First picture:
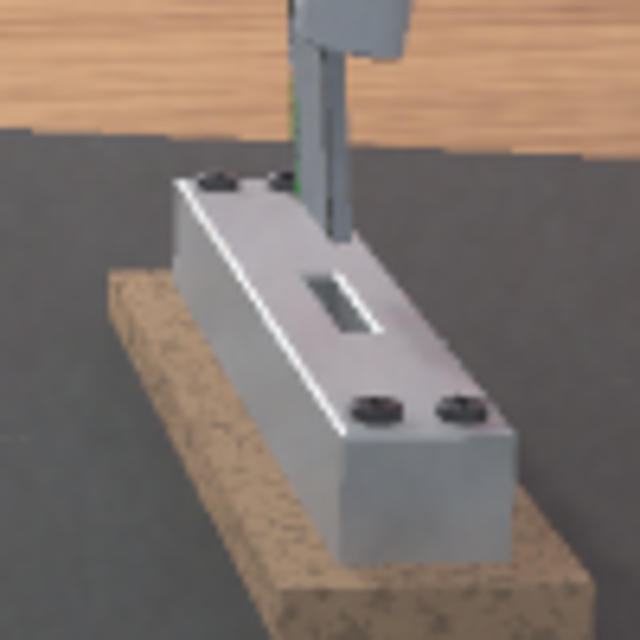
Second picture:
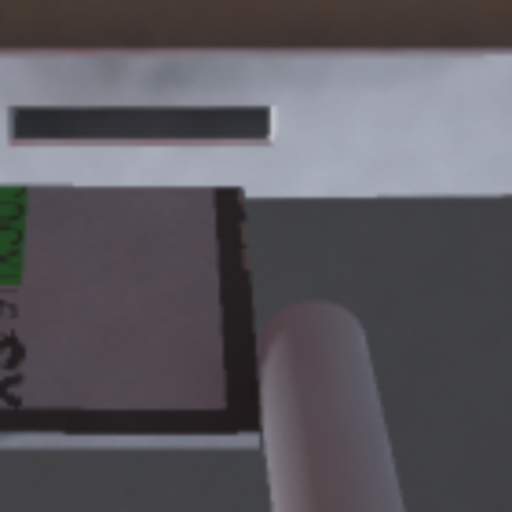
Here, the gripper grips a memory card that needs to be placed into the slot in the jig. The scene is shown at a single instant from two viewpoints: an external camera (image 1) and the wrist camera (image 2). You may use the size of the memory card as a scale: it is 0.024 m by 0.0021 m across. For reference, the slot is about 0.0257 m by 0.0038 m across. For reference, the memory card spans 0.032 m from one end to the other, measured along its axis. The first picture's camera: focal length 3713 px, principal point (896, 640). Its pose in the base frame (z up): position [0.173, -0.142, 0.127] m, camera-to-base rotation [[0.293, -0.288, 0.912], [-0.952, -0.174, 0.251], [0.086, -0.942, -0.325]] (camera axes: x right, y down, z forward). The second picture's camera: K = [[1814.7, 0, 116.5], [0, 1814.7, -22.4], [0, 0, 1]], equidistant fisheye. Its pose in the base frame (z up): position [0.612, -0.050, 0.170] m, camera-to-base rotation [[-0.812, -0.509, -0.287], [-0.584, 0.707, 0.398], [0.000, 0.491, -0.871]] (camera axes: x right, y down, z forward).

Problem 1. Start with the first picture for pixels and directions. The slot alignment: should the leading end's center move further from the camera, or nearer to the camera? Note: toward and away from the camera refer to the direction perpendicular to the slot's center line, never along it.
nearer
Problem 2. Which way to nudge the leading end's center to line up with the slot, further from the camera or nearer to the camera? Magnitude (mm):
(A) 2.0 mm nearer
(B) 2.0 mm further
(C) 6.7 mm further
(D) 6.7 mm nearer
A
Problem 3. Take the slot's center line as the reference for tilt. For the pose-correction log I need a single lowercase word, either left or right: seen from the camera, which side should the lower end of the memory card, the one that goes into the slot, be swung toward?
left
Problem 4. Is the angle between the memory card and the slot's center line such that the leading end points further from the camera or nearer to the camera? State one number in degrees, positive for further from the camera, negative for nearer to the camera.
+1
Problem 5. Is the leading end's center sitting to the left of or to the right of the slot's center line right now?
left
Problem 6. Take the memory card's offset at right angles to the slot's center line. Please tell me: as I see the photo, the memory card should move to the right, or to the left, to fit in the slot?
To the right
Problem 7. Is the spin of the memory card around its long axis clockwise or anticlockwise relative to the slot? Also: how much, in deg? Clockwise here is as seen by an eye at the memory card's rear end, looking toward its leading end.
0°
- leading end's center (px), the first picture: (322, 219)
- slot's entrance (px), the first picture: (338, 301)
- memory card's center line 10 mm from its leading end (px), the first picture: (319, 132)
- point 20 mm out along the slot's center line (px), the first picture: (345, 127)
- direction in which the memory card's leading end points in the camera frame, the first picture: [-0.02, 0.94, 0.34]
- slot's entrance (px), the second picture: (141, 126)
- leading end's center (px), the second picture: (118, 192)
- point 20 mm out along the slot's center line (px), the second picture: (144, 249)
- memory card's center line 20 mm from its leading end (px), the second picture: (117, 339)
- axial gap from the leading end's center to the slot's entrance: 8.9 mm
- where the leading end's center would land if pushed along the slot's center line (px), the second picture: (118, 140)
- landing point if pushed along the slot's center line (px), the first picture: (319, 295)
